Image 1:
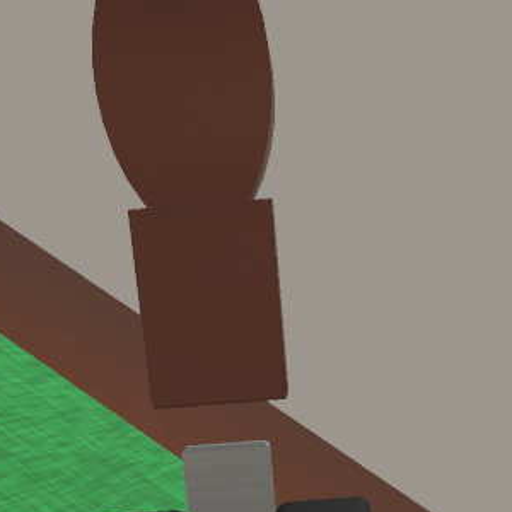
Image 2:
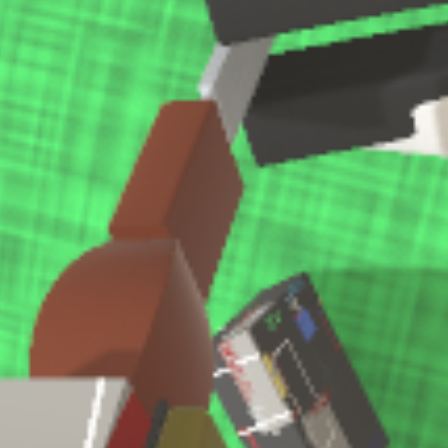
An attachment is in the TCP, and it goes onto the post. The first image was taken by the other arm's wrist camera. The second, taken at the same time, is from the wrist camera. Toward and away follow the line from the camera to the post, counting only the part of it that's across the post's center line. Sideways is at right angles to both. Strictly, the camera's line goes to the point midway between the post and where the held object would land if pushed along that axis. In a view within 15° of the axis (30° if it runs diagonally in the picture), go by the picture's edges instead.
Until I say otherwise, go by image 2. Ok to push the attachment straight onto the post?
Yes. It's lined up and straight, so guide it straight on.
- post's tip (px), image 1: (225, 443)
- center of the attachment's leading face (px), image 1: (222, 399)
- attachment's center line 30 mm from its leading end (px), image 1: (188, 66)
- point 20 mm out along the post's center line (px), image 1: (204, 235)
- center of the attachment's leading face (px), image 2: (204, 145)
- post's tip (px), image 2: (214, 118)
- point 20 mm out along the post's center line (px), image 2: (162, 253)
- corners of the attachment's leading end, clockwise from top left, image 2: (161, 100), (215, 96), (246, 188), (195, 190)
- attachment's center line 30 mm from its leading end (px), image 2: (122, 371)
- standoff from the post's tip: 4.5 mm
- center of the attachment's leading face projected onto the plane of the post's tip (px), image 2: (216, 117)
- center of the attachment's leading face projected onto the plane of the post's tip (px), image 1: (226, 444)
